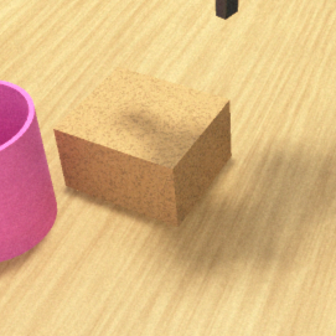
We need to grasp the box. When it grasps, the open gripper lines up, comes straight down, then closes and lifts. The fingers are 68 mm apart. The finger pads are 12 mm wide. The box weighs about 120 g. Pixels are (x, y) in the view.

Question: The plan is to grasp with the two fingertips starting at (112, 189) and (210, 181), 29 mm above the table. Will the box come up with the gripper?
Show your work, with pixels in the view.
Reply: Way in: clear.
The fingers overlap it by 27 mm from their tips.
They meet a corner or a slope.
That's too steep for friction to hold.
Answer: No.
